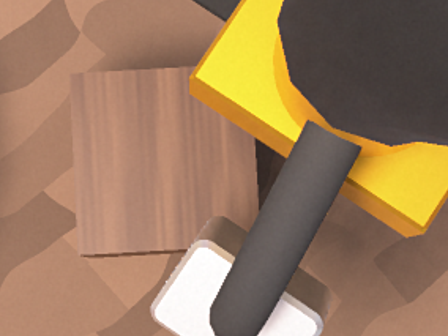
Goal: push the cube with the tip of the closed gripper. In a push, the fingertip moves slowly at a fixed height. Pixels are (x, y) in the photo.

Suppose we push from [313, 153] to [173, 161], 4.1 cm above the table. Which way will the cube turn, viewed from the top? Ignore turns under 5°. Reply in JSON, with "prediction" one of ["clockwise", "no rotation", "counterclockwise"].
{"prediction": "no rotation"}
